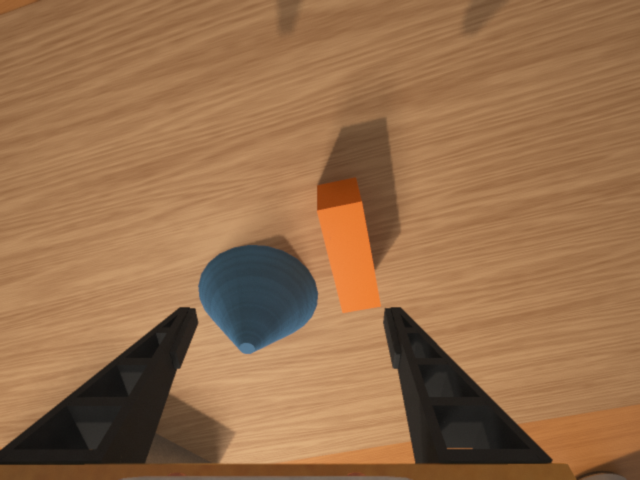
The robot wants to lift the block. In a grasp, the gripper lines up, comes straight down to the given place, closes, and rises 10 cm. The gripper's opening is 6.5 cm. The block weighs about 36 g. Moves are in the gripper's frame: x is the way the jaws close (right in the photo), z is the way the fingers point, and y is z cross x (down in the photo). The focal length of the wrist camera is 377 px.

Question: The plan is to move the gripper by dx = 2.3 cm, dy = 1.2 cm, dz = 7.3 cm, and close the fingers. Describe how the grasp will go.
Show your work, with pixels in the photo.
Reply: Open fingertips: (282, 240) and (404, 240)
Their height above the table: 1.2 cm
Way in: clear.
The fingers overlap it by 1.9 cm from their tips.
Width at the pads: 2.2 cm
Once gripped, the pads press on it about 10° from head-on.
Weight: about 36 g
Center of mass: (349, 246), 0.2 cm horizontally from the middle of where it's gripped
The pads can hold that.
Answer: It's held firmly, and lifts cleanly.

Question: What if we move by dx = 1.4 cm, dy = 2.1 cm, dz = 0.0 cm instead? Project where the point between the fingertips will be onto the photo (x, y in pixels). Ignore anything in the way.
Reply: (328, 357)

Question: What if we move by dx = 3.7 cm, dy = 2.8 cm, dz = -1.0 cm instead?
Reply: (394, 392)

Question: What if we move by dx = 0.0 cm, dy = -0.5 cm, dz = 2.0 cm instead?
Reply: (293, 269)

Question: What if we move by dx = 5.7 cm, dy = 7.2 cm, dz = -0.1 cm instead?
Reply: (425, 440)

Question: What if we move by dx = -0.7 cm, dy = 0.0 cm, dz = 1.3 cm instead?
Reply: (274, 291)

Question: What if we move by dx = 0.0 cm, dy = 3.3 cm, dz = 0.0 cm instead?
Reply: (293, 379)

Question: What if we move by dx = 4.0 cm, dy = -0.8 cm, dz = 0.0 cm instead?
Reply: (408, 296)

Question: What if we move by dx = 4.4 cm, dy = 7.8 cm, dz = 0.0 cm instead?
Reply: (393, 446)
